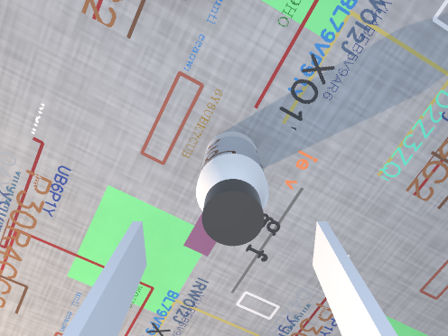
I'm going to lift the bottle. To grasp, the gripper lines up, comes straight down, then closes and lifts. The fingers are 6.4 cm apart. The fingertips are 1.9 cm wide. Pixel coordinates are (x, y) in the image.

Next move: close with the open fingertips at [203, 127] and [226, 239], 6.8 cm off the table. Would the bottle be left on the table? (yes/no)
no
